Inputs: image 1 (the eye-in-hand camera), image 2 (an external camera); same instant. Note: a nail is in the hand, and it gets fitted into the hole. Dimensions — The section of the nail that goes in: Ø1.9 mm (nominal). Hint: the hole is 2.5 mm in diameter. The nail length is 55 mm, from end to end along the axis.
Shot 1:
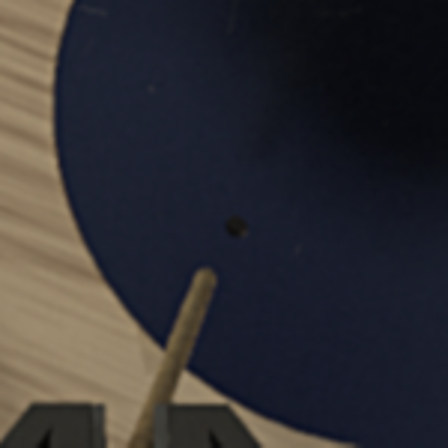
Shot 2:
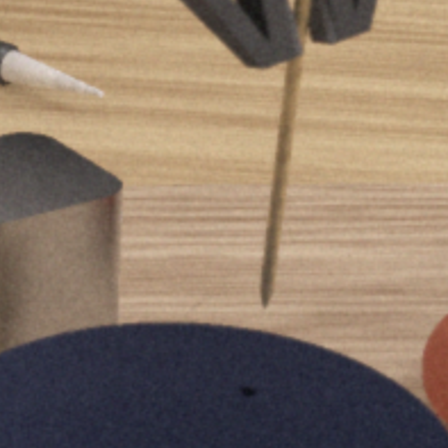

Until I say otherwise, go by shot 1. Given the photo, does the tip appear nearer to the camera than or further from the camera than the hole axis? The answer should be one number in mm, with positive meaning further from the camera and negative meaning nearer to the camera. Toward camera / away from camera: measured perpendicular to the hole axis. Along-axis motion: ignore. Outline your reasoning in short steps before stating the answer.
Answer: Shot 1: tip at (209, 270), hole at (236, 226)
Shot 2: tip at (264, 308), hole at (247, 391)
Let g be the gap along the axis, d the offset away from shot 1's camera, and s the offset to the right in shot 1
s ≈ -1.1 mm
In shot 1 it looks 4.7 mm out along the axis: 0.47 g + 0.88 d + 0.01 s = 4.7
In shot 2 it looks 10.5 mm out along the axis: 0.86 g + 0.49 d - 0.09 s = 10.5
Solving: g = 13.0 mm, d = -1.6 mm
Final answer: -1.6

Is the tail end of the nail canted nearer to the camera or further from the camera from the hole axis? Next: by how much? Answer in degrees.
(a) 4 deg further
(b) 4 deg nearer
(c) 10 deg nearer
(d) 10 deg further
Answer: c

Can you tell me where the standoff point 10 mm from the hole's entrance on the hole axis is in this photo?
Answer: (220, 273)

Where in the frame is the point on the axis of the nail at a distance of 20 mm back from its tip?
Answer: (178, 350)

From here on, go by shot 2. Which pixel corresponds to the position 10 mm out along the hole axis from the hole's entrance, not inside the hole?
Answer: (252, 323)

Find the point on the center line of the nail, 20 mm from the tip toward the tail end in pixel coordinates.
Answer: (280, 175)

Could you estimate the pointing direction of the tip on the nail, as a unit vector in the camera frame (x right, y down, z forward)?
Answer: [-0.12, 0.78, 0.62]

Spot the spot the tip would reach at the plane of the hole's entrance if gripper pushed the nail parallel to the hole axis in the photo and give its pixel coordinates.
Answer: (257, 396)

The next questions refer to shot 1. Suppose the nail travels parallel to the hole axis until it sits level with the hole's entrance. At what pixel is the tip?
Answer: (230, 211)

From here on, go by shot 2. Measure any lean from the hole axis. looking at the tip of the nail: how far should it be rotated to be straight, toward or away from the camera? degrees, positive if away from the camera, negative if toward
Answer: -10°

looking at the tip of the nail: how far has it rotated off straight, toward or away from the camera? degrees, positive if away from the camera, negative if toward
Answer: +10°
